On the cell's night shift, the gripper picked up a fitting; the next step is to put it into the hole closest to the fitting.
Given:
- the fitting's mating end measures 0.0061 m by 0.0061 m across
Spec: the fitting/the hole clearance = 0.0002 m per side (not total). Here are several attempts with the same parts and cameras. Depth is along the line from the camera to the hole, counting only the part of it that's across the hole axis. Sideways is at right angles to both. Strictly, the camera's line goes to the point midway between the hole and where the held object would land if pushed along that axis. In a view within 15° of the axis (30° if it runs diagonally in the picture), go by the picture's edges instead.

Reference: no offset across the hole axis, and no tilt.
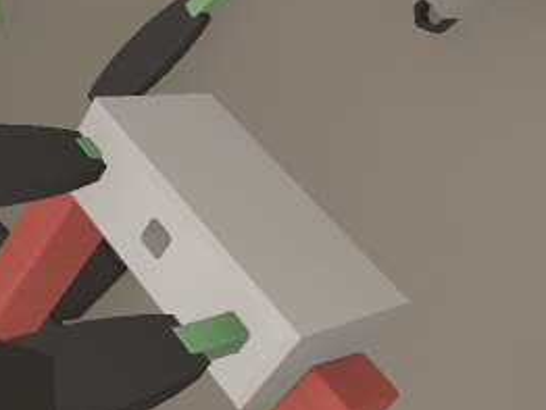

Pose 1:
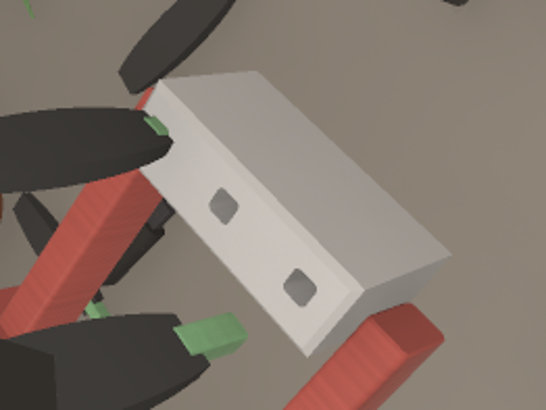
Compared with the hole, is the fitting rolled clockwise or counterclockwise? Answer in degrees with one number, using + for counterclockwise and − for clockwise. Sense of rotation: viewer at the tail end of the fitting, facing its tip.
-4
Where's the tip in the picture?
[231, 332]
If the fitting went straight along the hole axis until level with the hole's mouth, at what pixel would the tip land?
[312, 300]
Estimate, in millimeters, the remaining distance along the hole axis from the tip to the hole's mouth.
27.2 mm

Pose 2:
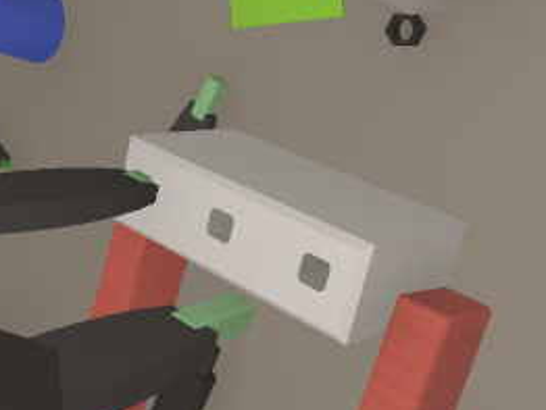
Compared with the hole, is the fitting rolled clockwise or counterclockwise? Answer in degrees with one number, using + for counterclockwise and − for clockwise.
1
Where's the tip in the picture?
[240, 310]
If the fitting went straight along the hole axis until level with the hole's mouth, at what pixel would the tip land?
[311, 291]
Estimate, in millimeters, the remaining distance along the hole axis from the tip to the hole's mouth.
22.8 mm

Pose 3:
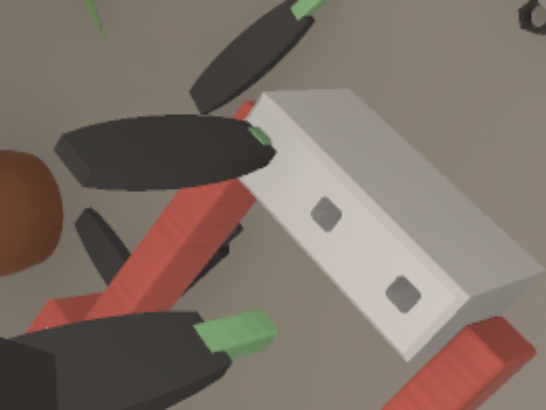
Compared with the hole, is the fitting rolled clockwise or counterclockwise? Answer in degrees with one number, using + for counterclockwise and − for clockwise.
0
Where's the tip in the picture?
[262, 329]
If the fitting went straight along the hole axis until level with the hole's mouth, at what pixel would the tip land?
[404, 285]
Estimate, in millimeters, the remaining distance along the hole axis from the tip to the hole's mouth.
50.0 mm

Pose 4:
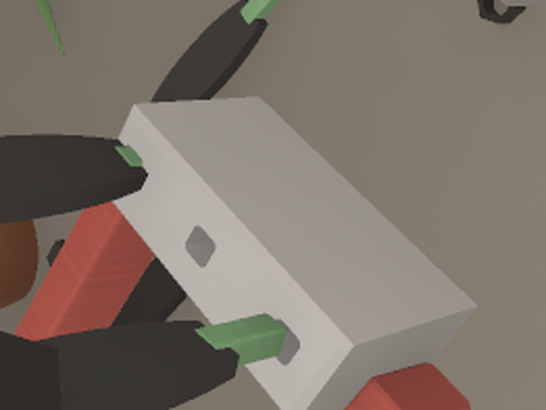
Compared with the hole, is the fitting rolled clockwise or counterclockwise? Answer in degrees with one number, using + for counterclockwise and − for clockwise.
17
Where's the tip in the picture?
[272, 334]
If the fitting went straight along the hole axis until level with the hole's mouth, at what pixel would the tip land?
[274, 333]
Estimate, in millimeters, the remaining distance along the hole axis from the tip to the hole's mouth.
0.5 mm

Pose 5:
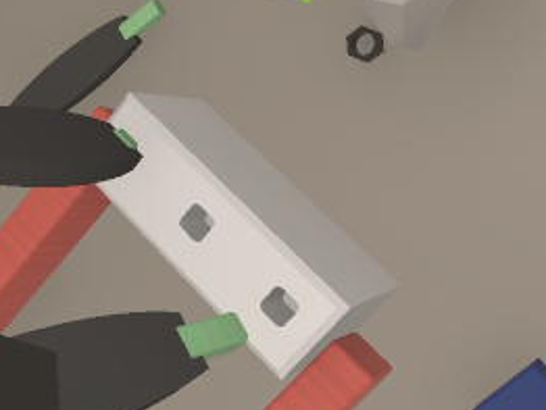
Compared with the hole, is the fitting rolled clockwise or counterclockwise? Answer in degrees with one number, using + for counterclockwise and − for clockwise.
-13
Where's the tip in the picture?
[232, 331]
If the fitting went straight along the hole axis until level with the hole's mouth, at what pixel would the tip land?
[273, 315]
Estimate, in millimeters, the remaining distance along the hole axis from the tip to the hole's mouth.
20.6 mm

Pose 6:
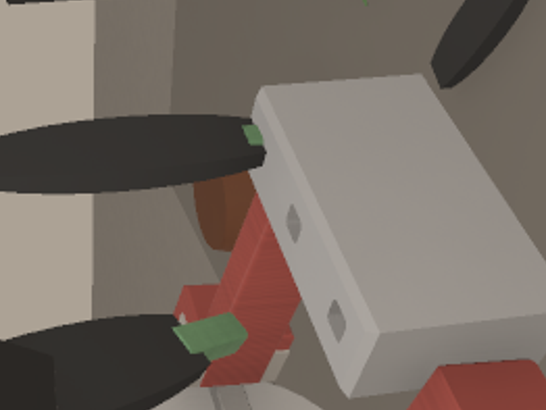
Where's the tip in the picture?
[231, 332]
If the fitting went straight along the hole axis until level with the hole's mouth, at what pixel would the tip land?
[336, 320]
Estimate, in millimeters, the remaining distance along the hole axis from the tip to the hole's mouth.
20.6 mm

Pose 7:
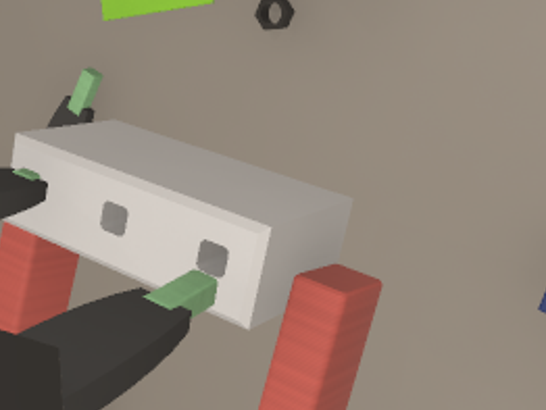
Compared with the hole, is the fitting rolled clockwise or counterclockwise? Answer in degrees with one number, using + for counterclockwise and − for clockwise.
-1
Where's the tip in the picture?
[203, 287]
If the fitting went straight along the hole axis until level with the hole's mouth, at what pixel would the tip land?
[222, 279]
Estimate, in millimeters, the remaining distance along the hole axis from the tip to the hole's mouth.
7.3 mm
